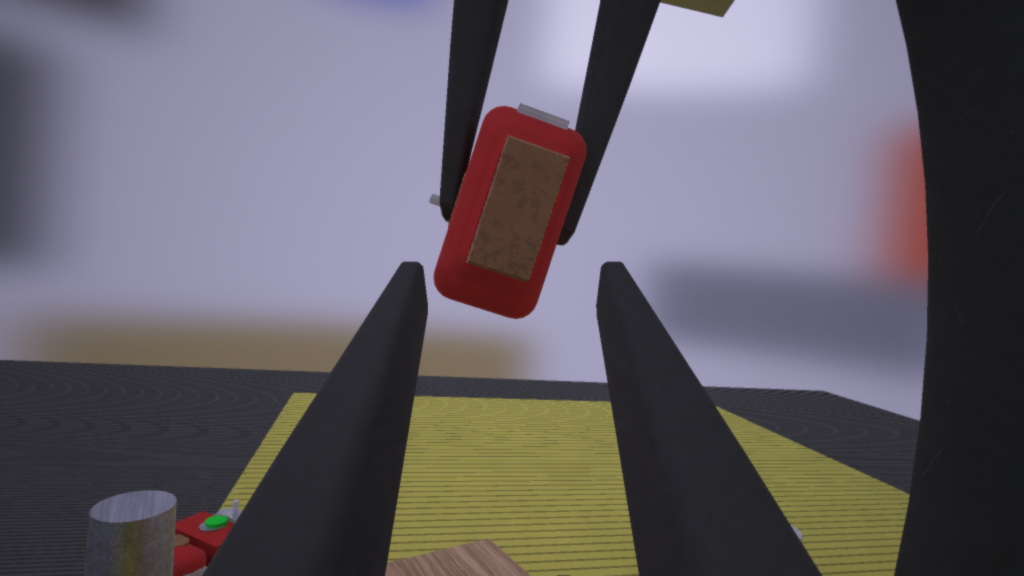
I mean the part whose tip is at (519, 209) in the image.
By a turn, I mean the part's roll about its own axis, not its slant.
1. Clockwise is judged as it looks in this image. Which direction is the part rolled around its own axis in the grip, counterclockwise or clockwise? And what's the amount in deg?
clockwise, 6°
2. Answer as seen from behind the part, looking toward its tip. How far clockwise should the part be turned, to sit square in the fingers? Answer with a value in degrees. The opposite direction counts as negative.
6
